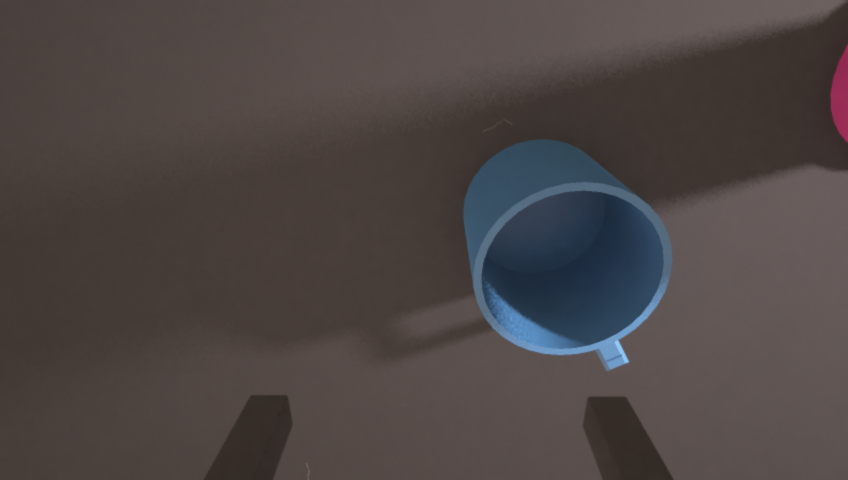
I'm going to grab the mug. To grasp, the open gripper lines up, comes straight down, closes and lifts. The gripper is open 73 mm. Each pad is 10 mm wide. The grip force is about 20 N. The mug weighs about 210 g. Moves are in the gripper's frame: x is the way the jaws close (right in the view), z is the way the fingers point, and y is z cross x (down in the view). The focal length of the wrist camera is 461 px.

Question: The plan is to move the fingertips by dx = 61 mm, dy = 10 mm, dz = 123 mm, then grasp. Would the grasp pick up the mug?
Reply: No.
